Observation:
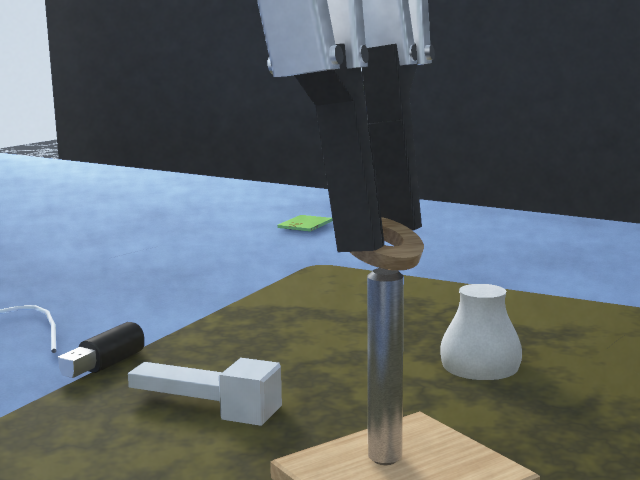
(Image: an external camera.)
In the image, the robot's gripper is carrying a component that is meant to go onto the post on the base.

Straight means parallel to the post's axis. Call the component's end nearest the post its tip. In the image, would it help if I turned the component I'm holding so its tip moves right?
Yes

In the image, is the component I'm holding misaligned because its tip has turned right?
No

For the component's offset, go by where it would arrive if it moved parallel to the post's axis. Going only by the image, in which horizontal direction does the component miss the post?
Leftward

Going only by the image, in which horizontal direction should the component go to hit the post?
Rightward

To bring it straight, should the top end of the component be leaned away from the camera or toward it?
Lean it 13 degrees away from the camera.

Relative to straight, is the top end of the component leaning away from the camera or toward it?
It leans 13 degrees toward the camera.

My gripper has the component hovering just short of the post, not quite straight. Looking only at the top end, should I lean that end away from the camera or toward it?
Away from the camera.
